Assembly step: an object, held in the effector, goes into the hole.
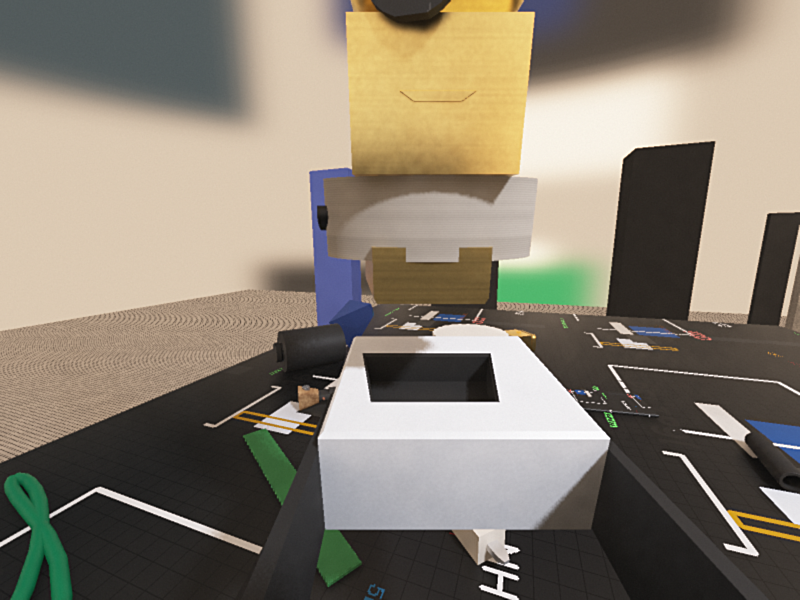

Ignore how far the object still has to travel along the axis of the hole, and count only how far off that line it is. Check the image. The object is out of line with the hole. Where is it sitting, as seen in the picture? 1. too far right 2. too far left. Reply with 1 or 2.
2
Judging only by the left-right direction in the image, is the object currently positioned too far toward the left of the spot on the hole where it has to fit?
Yes
